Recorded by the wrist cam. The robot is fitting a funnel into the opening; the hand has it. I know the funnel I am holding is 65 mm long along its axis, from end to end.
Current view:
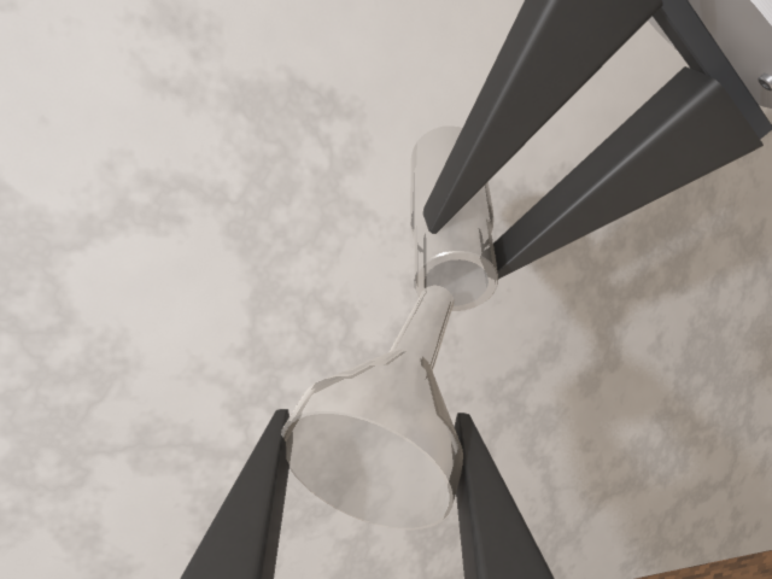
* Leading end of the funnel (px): (437, 299)
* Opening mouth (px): (455, 283)
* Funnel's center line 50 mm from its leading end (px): (384, 422)
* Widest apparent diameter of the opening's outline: 65 px
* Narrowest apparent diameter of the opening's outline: 46 px
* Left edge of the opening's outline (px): (423, 285)
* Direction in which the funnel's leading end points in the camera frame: [0.35, -0.60, 0.72]
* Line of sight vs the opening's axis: 44.0°
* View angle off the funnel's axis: 40.1°
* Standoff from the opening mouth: 7.6 mm
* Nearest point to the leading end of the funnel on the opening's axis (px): (457, 300)
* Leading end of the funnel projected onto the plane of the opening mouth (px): (436, 282)
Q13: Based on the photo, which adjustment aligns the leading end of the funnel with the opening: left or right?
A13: Right
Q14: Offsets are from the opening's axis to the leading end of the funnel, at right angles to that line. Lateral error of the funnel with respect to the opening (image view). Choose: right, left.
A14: Left
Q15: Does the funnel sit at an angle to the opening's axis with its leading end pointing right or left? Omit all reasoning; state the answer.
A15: Right
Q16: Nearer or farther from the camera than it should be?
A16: nearer
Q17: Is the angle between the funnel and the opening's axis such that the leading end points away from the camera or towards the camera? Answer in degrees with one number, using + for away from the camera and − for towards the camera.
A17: 8.6
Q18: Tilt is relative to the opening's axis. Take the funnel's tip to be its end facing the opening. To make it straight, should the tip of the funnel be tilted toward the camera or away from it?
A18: The tip should be tilted 8.6° toward the camera.
